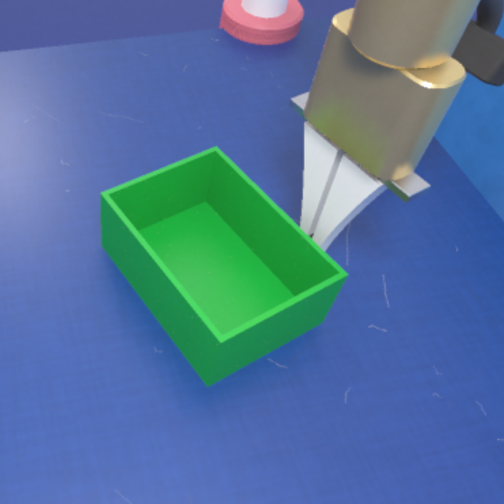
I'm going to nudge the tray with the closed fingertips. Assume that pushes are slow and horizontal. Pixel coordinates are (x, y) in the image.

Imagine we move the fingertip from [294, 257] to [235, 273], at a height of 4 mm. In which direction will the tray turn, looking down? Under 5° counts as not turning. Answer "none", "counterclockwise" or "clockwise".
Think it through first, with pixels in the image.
In the image, it goes mostly left.
The center of mass is at [210, 264]. Projected to the push's height, it's at [207, 279].
The push's line passes through the center of mass.
Pushing left, through the center of mass, slides it with almost no turn.
Answer: none
